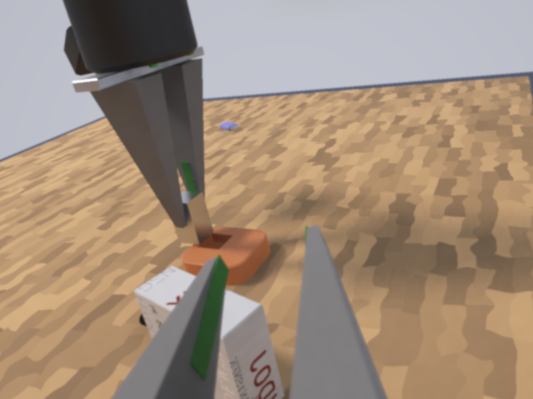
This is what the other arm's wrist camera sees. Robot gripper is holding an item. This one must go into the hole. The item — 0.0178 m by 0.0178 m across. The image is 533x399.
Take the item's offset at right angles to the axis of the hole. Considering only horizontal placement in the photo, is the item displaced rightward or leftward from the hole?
It's displaced leftward.

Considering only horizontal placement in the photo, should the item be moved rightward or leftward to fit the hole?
It should be moved rightward.

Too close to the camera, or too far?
Too far.

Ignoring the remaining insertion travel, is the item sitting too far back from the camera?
Yes.

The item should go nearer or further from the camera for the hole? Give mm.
Nearer, 10 mm.
